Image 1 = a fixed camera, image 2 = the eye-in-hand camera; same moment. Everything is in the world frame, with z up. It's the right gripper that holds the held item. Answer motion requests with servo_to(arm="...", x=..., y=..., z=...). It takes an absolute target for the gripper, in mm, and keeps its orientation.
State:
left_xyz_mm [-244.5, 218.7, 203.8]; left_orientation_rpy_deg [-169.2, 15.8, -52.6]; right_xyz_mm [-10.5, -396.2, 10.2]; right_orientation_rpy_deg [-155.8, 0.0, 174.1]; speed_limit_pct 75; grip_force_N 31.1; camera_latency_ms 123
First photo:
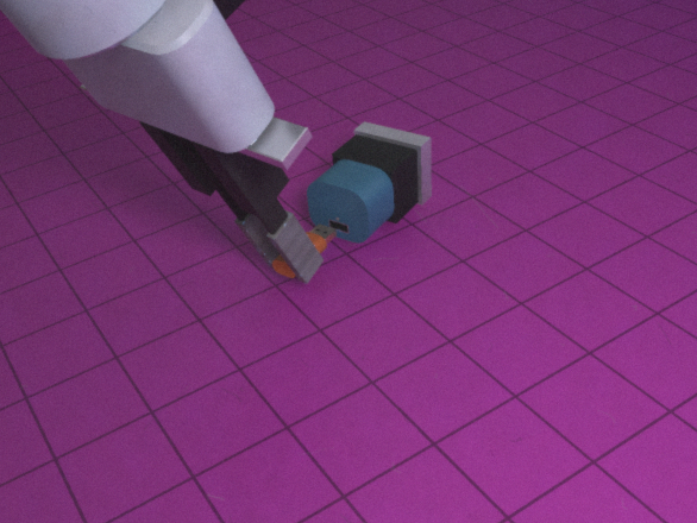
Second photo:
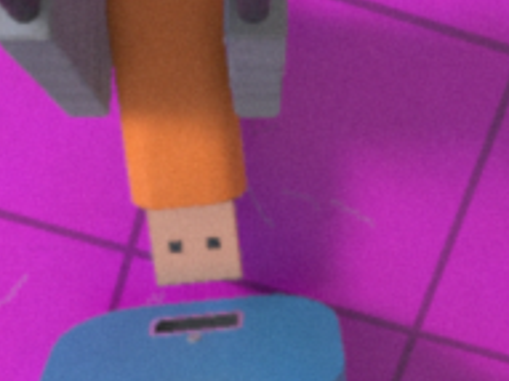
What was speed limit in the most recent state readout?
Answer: 75%
